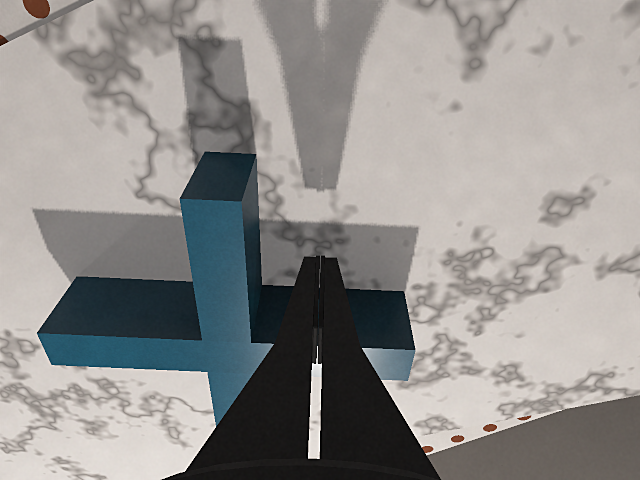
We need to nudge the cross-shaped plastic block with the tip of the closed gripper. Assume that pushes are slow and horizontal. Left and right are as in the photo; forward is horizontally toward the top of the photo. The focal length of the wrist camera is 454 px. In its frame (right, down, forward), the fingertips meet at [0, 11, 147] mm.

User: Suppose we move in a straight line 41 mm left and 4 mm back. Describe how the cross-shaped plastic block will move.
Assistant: It slides, and turns counterclockwise by about 20° (seen from above).
